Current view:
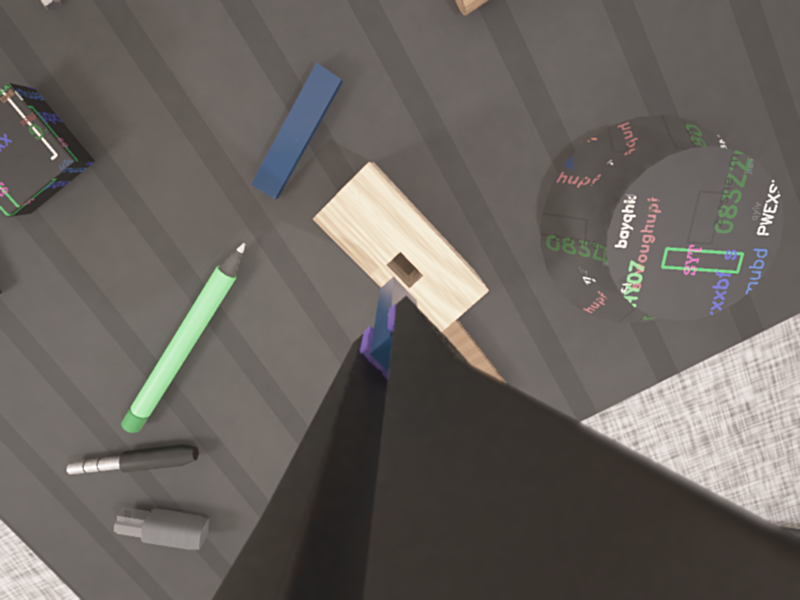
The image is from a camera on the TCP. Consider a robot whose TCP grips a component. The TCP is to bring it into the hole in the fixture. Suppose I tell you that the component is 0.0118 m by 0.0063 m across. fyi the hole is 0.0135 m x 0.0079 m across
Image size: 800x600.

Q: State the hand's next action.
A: Shift the component 2.4 mm right and 2.6 mm toward the top of the picture. Then push it straight in.
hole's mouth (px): (404, 270)
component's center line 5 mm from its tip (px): (398, 298)
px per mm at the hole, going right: 2.5
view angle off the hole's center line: 12.5°
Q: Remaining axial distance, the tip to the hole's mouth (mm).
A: Hard to tell from nearly end-on: probably 11 to 30 mm. A look from the side would help.
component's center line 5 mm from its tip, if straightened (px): (398, 298)
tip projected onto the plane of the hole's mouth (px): (398, 276)
